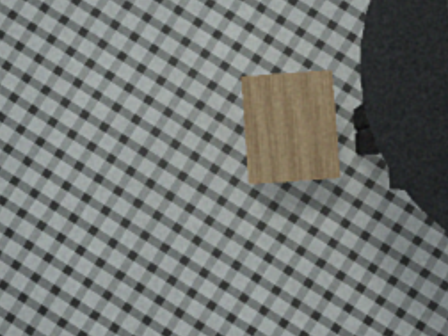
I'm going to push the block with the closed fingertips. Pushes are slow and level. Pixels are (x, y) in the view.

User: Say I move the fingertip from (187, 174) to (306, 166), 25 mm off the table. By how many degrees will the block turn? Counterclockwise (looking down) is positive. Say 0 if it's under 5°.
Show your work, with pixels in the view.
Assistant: In the view, it goes mostly right.
The center of mass is at (285, 132).
The push's line passes below the center of mass.
Pushing right, below the center of mass, turns it counterclockwise.
Answer: 46
